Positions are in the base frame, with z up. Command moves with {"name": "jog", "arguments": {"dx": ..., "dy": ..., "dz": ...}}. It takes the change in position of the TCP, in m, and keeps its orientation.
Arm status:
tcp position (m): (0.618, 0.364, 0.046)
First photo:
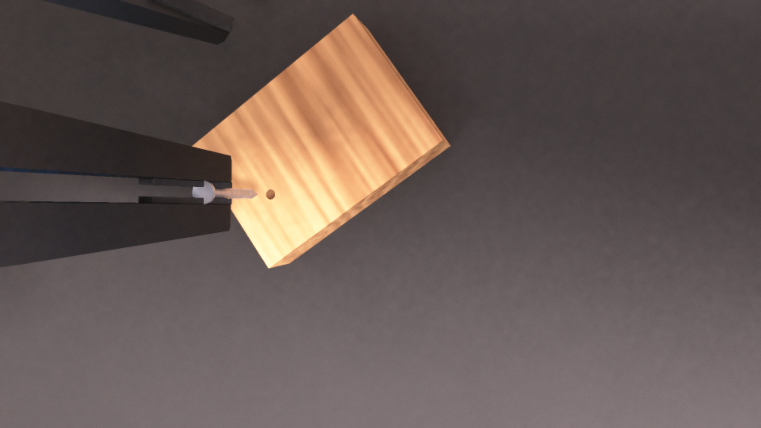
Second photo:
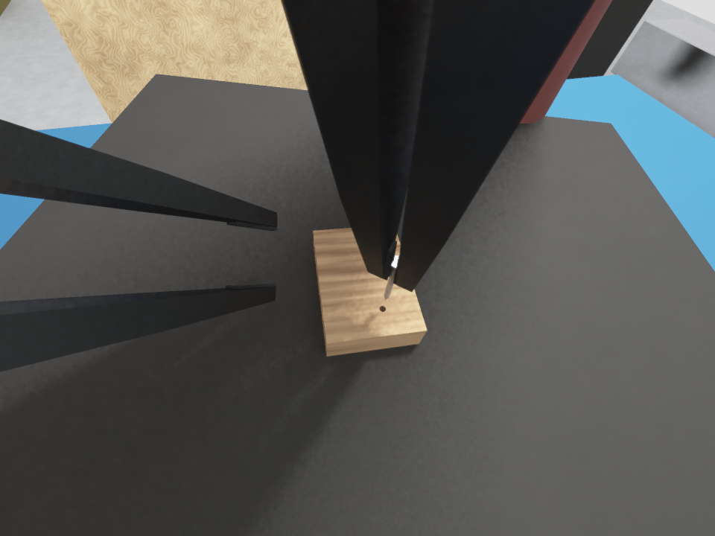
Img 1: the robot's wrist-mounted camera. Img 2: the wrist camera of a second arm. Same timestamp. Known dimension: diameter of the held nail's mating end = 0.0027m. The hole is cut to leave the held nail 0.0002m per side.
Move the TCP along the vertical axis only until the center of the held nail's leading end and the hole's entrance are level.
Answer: {"name": "jog", "arguments": {"dx": 0.000, "dy": 0.000, "dz": -0.009}}
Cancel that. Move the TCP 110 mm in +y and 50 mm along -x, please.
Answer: {"name": "jog", "arguments": {"dx": -0.050, "dy": 0.110, "dz": 0.000}}
